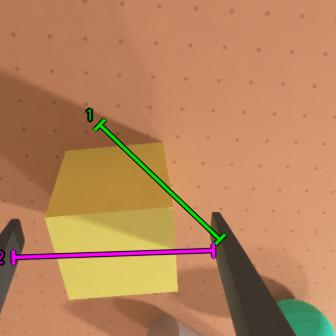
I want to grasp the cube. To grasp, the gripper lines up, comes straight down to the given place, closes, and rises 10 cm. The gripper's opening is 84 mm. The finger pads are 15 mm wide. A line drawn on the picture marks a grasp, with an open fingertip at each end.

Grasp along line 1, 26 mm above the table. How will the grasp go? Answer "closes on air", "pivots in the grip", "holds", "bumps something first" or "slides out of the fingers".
slides out of the fingers
